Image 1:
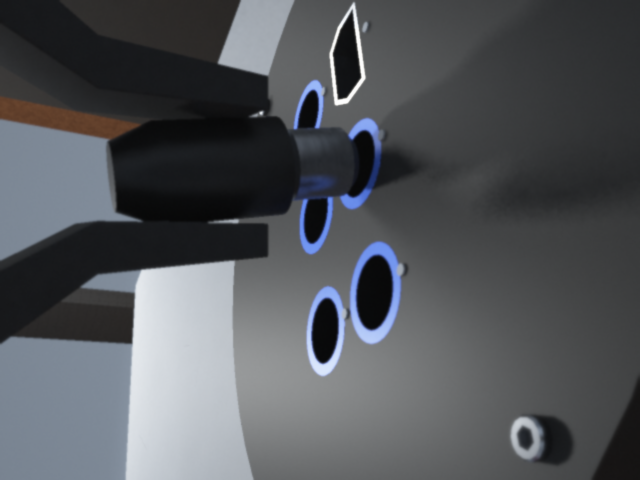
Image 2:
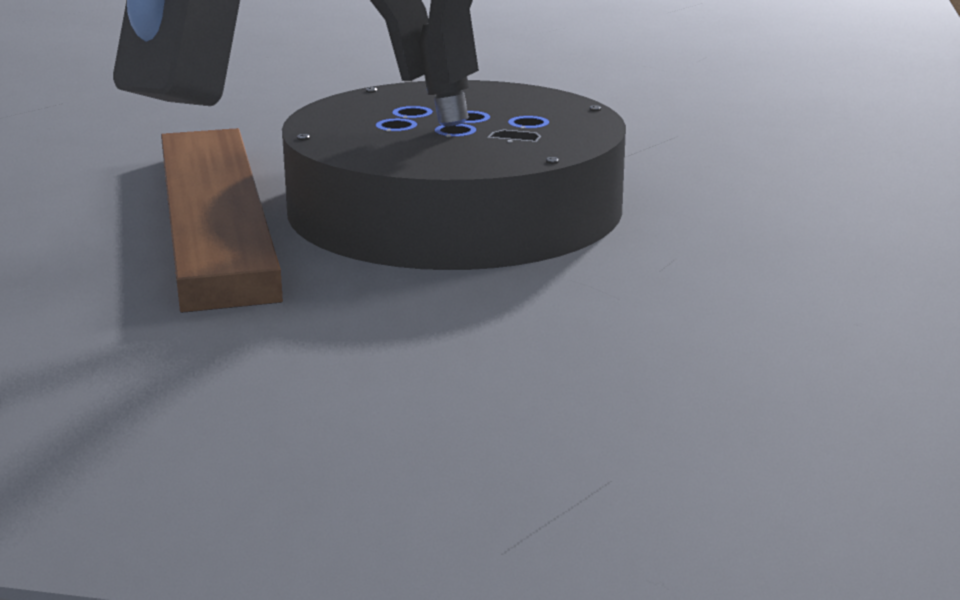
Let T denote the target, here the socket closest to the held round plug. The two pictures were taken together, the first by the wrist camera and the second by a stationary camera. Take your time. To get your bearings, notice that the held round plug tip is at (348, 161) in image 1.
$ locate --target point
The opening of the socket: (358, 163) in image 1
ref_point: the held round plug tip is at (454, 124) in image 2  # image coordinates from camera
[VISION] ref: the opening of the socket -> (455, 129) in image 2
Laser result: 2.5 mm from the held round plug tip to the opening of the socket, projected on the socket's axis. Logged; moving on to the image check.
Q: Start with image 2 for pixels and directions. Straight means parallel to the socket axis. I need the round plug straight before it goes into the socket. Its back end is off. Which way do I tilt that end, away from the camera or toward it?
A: Toward the camera.
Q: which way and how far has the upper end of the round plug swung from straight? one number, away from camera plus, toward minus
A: +10°
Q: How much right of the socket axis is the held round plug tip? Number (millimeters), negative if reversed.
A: -0.6
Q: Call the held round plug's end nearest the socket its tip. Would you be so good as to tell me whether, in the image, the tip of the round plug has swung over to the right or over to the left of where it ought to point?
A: It has swung 9° over to the right.
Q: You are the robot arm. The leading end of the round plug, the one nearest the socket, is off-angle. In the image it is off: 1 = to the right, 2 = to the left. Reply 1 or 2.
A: 1
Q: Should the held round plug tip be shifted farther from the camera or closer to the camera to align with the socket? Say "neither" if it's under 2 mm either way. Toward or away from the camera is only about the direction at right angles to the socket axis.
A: neither
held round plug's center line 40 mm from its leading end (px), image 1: (125, 176)
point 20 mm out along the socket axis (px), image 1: (258, 143)
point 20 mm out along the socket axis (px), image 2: (455, 83)
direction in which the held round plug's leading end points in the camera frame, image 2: [0.16, 0.96, 0.23]
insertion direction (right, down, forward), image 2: [0.00, 0.92, 0.40]
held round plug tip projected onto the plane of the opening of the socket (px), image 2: (454, 130)
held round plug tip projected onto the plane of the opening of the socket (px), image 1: (360, 163)
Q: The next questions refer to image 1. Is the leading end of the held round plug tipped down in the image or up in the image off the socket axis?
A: up
